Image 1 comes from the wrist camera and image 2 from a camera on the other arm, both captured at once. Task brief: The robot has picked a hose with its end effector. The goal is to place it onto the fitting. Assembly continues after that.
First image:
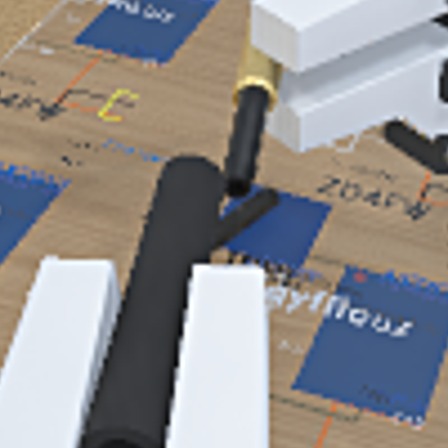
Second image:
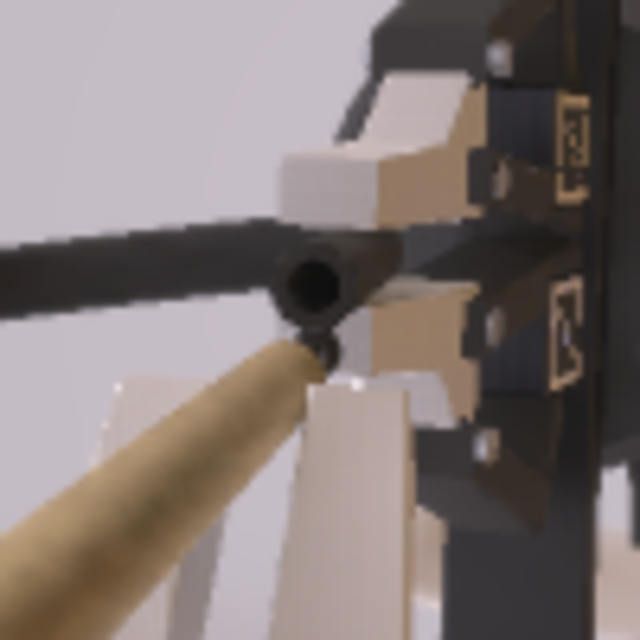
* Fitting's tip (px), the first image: [236, 188]
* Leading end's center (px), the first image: [193, 180]
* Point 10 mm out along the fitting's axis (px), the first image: [226, 236]
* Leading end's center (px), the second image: [313, 287]
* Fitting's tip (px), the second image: [324, 345]
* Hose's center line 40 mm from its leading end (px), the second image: [363, 256]
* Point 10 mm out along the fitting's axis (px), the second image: [338, 333]
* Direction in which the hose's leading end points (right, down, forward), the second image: [0.01, 0.07, -1.00]
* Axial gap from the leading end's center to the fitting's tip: 0 mm
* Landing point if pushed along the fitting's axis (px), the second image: [312, 287]
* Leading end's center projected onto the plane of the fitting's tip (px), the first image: [193, 178]
